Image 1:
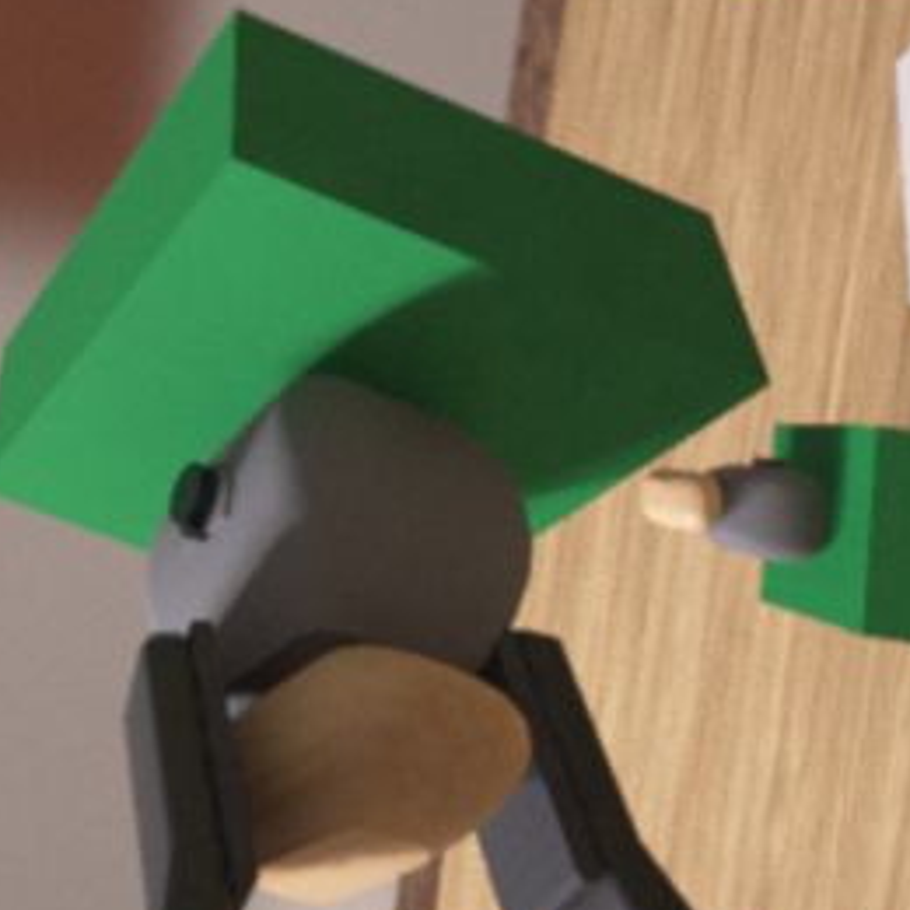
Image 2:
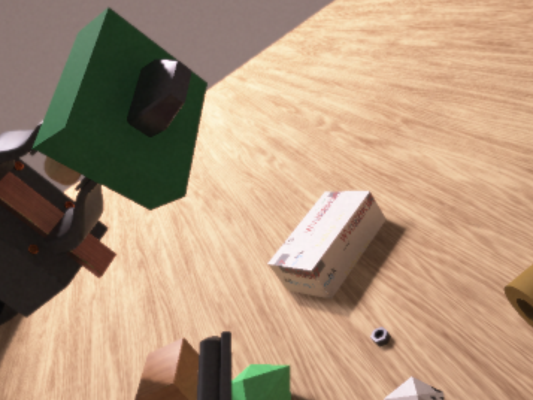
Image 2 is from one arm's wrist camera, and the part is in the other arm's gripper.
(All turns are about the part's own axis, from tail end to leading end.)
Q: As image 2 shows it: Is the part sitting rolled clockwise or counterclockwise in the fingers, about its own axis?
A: counterclockwise
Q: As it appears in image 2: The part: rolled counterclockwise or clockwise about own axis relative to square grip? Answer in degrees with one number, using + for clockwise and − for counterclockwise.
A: -20
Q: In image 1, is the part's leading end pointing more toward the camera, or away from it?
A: away
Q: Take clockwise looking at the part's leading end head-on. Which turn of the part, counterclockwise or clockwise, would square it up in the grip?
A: clockwise
